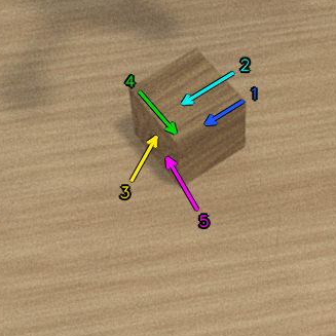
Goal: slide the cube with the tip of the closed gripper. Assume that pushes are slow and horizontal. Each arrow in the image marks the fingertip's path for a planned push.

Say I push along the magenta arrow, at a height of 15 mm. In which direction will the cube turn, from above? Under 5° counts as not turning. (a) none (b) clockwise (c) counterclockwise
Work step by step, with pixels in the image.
The push goes from [196, 209] to [167, 158].
In the image, it goes mostly up.
The center of mass is at [188, 118]. Projected to the push's height, it's at [189, 130].
The push's line passes left of the center of mass.
Pushing up, left of the center of mass, turns it clockwise.
Answer: b
